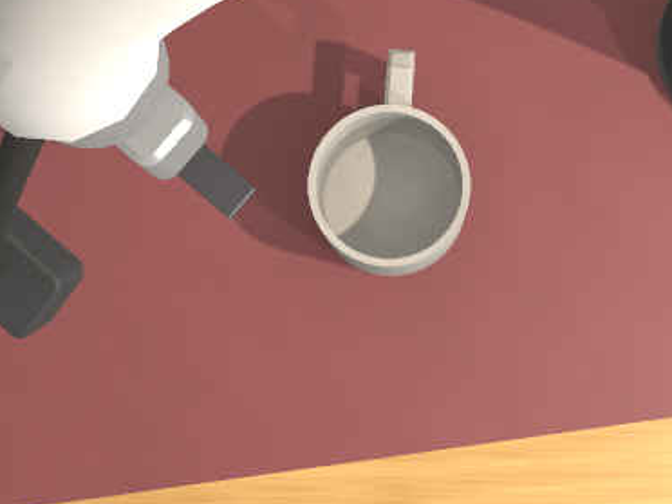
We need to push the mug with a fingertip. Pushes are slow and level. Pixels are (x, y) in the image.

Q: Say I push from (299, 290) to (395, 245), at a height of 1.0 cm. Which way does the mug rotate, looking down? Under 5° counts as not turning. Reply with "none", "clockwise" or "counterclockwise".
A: counterclockwise
